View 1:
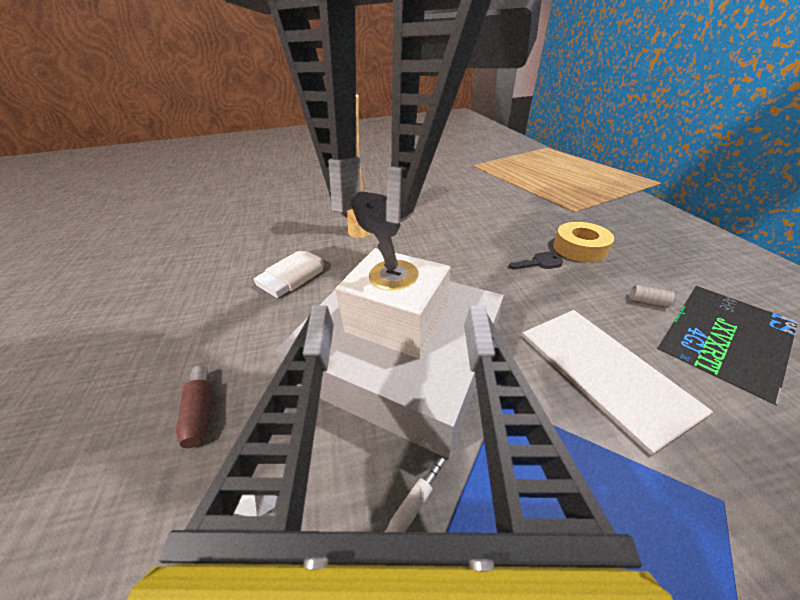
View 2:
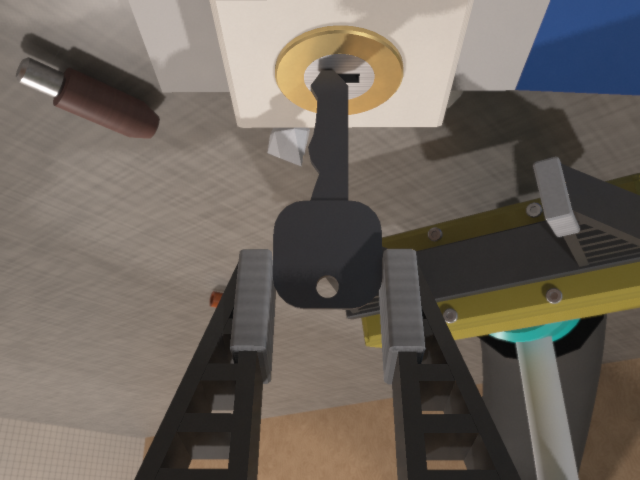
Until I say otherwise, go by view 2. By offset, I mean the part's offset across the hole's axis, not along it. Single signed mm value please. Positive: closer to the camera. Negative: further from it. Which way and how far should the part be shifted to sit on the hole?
-2
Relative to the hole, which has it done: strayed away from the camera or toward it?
toward
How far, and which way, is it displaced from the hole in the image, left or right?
2 mm left
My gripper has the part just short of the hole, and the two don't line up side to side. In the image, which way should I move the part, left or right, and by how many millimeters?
Right, 2 mm
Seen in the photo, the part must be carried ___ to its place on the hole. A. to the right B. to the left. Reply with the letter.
A
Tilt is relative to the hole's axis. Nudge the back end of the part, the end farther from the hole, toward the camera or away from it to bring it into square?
Toward the camera
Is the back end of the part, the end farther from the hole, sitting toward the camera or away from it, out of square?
Away from it
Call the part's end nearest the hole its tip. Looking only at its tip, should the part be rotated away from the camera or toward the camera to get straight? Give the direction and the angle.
Away from the camera, 16°
